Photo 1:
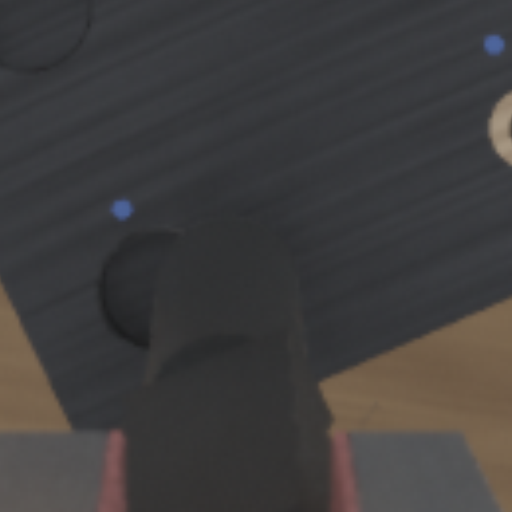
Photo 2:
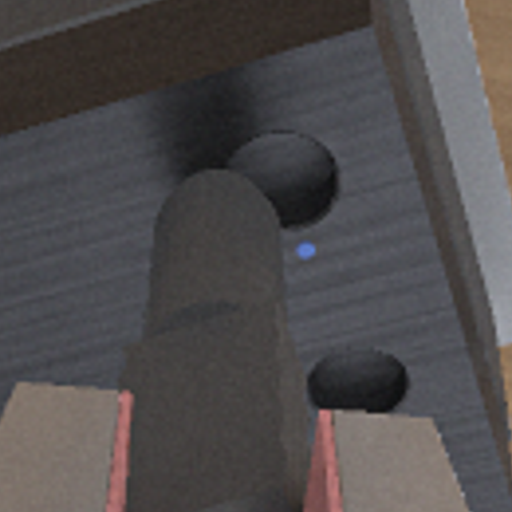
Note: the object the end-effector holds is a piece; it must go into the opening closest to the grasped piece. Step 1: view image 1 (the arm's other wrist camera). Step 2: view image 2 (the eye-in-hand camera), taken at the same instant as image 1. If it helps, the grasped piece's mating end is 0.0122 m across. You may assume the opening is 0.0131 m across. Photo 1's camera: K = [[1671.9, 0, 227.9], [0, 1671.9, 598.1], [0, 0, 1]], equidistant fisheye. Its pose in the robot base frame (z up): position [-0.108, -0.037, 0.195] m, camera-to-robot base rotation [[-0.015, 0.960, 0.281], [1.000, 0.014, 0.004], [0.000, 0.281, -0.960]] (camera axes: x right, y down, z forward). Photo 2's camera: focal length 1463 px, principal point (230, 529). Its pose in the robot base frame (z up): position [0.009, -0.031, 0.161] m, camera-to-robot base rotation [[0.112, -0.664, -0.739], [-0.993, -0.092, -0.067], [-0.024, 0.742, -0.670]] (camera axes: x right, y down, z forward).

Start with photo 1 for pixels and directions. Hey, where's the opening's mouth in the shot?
(161, 291)
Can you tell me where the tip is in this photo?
(227, 268)
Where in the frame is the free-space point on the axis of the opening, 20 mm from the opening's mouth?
(152, 312)
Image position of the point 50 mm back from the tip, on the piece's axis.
(227, 478)
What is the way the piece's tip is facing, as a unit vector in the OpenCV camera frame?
[0.00, -0.50, 0.86]
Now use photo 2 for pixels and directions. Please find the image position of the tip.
(217, 218)
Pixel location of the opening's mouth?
(281, 184)
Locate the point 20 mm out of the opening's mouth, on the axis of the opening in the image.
(281, 292)
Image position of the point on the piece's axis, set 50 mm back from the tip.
(213, 437)
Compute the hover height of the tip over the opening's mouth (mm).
4 mm
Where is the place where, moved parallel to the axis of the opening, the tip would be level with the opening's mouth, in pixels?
(218, 198)
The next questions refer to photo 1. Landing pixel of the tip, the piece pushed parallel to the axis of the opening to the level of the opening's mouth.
(227, 265)
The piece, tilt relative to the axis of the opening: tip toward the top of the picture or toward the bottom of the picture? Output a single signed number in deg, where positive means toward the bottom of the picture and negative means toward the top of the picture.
-14
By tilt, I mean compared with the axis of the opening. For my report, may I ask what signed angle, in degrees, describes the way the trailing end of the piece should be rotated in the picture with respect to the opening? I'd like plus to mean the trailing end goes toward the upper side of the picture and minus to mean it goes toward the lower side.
+14°
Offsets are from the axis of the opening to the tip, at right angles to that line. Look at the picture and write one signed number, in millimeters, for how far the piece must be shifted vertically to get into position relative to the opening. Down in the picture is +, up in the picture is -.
+3 mm
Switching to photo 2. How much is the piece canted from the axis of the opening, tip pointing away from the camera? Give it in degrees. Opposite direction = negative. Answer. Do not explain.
+14
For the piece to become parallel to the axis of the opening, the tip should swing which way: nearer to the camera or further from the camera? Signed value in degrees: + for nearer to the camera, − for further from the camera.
+14
